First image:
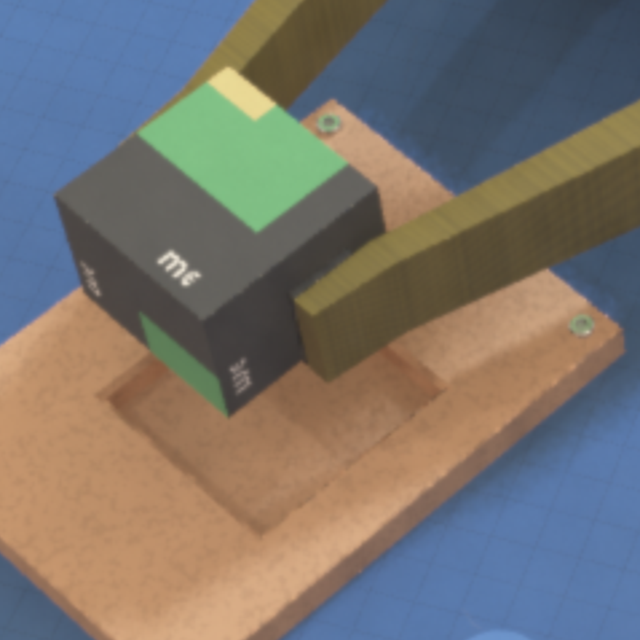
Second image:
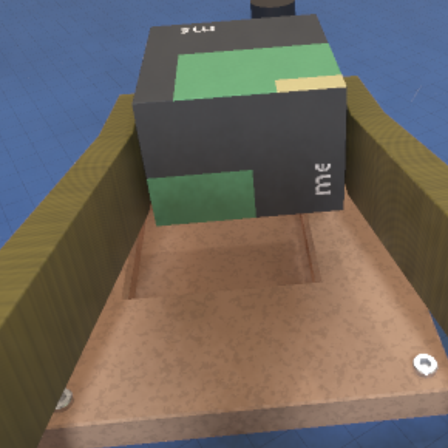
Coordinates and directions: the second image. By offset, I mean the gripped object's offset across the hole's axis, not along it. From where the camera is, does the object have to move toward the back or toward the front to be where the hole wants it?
back
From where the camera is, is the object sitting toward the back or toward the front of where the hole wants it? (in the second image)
front
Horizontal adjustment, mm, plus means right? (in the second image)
-8 mm
